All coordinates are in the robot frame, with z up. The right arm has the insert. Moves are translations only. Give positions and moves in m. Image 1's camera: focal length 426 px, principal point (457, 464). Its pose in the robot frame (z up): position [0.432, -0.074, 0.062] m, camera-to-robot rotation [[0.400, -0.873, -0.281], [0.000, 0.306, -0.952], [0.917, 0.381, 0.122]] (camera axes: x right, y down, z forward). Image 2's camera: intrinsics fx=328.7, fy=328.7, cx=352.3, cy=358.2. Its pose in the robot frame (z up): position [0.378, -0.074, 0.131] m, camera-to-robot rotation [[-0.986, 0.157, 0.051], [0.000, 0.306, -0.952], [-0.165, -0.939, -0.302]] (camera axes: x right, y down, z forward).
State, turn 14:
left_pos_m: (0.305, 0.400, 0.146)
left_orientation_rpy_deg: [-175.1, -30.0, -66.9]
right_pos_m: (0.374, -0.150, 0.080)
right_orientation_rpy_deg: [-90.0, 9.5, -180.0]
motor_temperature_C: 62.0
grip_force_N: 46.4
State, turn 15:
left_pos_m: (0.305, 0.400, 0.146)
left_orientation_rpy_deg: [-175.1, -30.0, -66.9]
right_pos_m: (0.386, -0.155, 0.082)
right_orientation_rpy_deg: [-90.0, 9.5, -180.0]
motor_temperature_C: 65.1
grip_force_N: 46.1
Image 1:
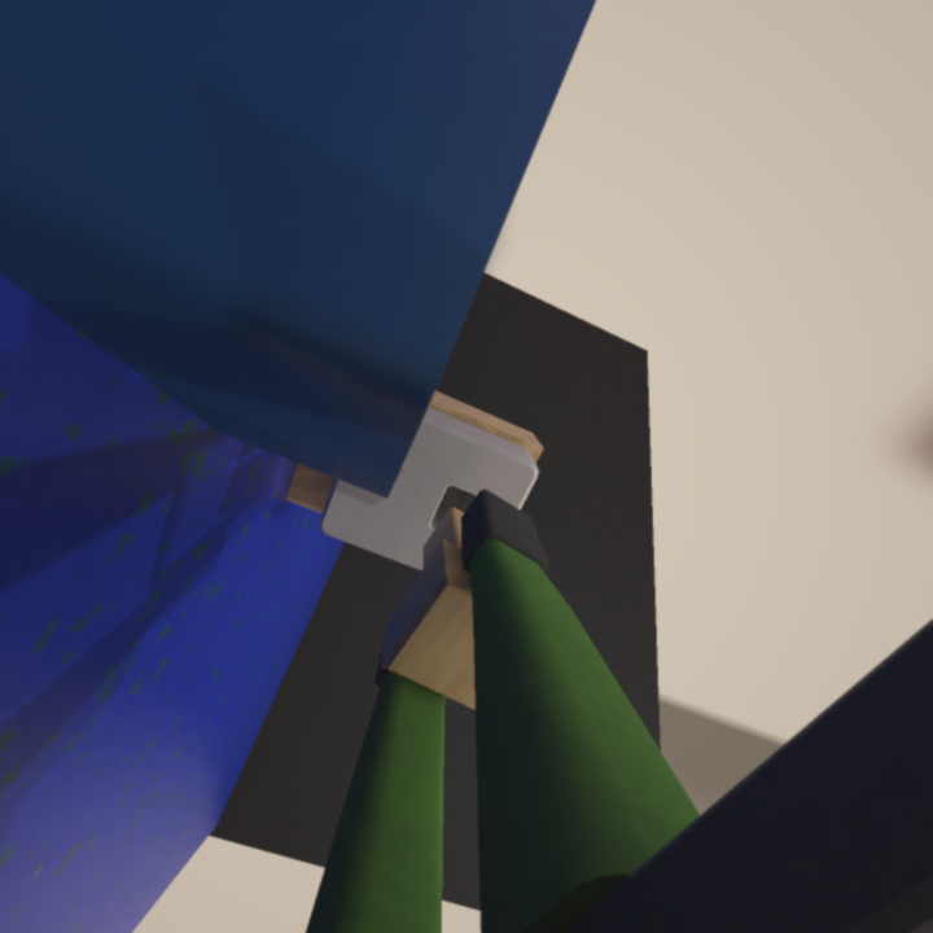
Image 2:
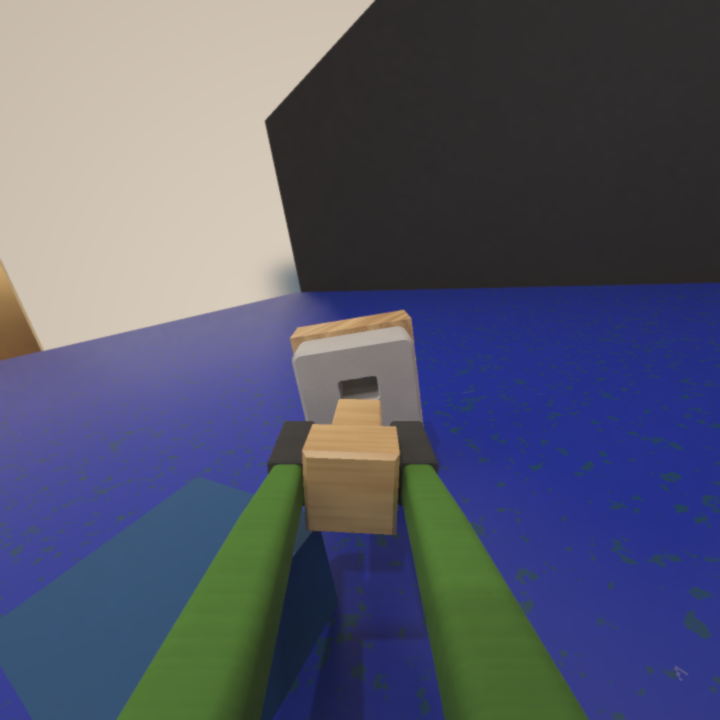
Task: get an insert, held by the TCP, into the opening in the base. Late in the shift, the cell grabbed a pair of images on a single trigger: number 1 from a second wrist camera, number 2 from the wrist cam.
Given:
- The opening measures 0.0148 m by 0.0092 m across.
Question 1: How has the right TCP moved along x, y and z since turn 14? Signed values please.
(0.012, -0.005, 0.002)
